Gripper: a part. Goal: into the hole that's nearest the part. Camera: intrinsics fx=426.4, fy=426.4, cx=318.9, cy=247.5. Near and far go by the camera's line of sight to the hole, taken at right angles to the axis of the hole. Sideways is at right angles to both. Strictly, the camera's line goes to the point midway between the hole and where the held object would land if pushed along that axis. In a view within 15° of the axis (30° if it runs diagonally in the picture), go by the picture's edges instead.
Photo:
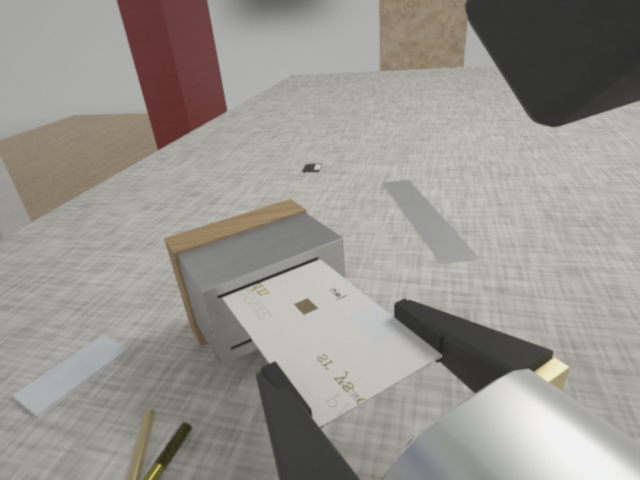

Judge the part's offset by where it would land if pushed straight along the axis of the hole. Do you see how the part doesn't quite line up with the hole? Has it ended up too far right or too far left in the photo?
It's ended up too far right.

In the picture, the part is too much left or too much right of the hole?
Too much right

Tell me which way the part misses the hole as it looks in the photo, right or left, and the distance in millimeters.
Right, 0.8 millimeters
